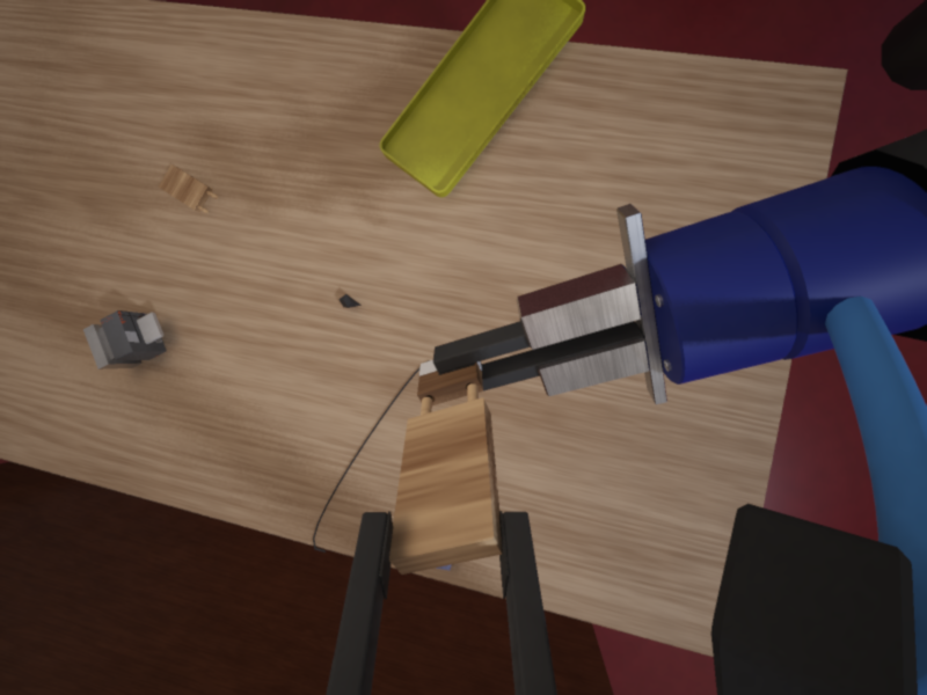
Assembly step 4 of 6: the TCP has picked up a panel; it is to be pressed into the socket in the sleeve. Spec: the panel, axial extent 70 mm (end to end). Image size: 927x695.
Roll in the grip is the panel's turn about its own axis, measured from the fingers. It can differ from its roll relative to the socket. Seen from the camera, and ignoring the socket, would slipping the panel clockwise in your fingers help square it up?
Yes
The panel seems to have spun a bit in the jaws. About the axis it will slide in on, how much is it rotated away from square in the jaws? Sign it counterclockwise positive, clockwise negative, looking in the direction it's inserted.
21°
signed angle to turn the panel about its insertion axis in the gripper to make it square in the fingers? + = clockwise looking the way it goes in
+21°
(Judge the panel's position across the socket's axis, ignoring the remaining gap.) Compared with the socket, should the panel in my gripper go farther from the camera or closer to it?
It should go farther from the camera.
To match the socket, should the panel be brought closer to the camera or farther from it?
Farther
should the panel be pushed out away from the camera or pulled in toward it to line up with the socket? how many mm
pushed out away from the camera, 10.4 mm
